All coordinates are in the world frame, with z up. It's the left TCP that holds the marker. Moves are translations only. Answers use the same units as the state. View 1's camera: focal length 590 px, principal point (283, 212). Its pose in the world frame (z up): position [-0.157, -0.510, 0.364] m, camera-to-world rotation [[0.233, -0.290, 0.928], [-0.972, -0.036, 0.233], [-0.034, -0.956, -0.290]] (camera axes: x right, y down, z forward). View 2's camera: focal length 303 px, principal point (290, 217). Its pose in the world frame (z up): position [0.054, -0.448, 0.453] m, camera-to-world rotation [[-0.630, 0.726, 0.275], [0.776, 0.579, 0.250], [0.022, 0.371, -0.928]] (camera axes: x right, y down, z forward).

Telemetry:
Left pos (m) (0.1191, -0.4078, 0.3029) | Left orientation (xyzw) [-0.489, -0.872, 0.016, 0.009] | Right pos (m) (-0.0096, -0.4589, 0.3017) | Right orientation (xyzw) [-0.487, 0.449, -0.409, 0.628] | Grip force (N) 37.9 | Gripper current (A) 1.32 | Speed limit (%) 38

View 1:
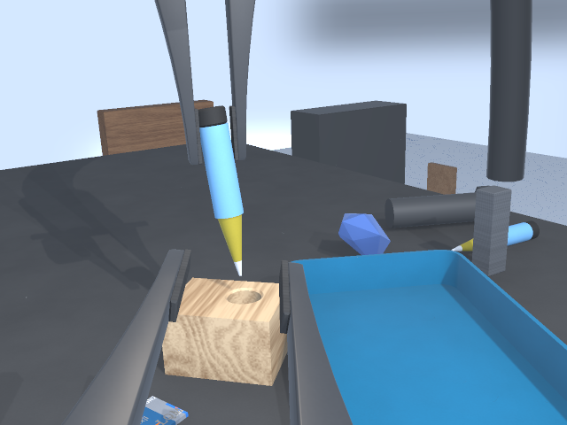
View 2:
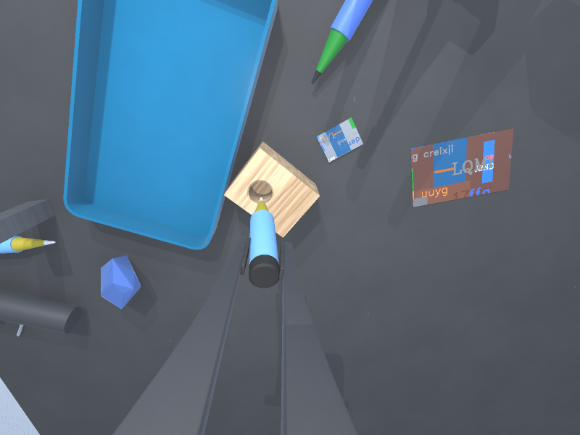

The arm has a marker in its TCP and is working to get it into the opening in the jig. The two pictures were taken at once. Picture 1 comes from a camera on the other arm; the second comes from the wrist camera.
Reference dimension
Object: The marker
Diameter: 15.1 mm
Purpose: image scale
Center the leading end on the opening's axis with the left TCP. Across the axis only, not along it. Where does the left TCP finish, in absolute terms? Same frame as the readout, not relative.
(0.1200, -0.4089, 0.3029)
